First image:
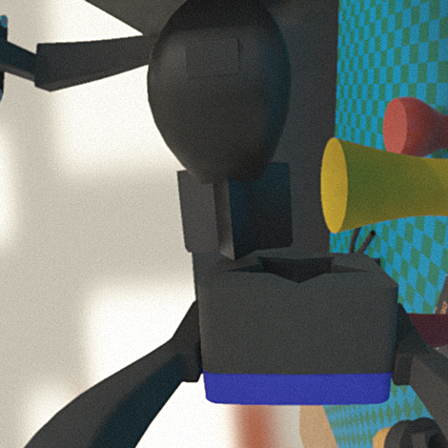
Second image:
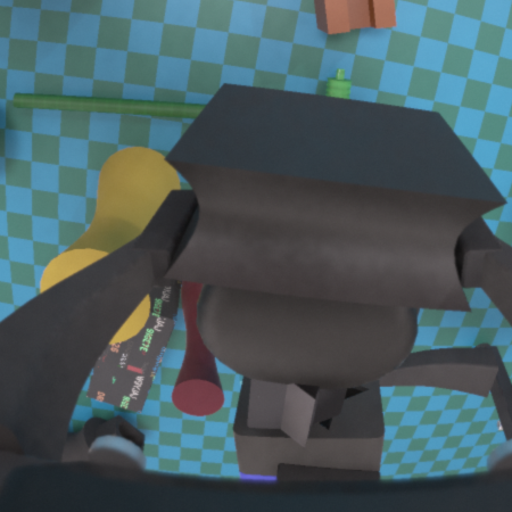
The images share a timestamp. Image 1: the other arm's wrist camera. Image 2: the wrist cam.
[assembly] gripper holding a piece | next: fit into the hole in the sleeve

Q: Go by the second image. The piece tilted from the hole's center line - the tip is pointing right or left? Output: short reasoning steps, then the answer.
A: Tip at [290, 411]
50 mm back along its center line: [312, 275]
If it were straight, that would be at [285, 268]
The difference has a component of 27.1 px right
At about 4.12 px/mm, that's 27.1 / 4.12 = 6.6 mm
Its tail end leans asin(6.6 / 50) = 8° that way, so its tip points left
So: Left

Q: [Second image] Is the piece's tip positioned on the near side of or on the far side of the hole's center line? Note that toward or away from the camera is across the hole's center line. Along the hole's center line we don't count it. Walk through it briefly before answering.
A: The second image: tip at [290, 411], hole at [310, 389]
The first image: tip at [240, 244], hole at [297, 266]
Let g be the gap along the axis, d the offset away from the second image's camera, and s the offset to the right in the second image
s ≈ -6.3 mm
In the second image it looks -6.8 mm out along the axis: 0.73 g + 0.69 d + 0.02 s = -6.8
In the first image it looks -15.3 mm across the axis (right is positive): 1.0 d + 0.08 s = -15.3
Solving: g = 4.8 mm, d = -14.8 mm
So: Near side

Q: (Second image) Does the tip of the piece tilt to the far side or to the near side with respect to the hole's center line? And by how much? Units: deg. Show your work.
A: If it were straight, the piece would be seen about 44° from end-on
It's seen about 41° from end-on
Its tail end leans 44 - 41 = 3° to the near side, so its tip points to the far side
So: Far side, 3°

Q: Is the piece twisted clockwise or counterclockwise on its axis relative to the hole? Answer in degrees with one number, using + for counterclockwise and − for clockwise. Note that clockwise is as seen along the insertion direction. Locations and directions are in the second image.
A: 1

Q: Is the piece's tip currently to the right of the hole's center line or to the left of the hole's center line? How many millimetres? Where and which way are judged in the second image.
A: Left, 6.3 mm

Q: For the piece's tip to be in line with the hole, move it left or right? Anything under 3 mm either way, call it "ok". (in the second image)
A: Right

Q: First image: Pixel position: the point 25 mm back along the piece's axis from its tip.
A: [233, 151]

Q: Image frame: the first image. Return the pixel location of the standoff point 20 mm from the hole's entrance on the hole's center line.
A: [297, 188]

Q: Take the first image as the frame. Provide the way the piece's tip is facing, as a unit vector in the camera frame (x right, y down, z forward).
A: [0.04, 0.93, 0.36]

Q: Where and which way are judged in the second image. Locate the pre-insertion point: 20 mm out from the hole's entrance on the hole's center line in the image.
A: [310, 342]

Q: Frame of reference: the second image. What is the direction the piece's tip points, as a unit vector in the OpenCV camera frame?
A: [-0.13, 0.92, 0.37]

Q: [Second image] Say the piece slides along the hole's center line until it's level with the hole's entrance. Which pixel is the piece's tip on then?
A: [290, 422]

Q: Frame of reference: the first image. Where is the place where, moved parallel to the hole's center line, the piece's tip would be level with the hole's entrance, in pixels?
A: [240, 262]

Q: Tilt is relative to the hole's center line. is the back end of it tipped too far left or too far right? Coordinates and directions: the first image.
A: left

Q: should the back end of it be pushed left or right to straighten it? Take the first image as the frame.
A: right

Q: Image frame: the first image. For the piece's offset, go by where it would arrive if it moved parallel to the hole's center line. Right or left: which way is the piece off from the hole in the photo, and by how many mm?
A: Left, 14.9 mm
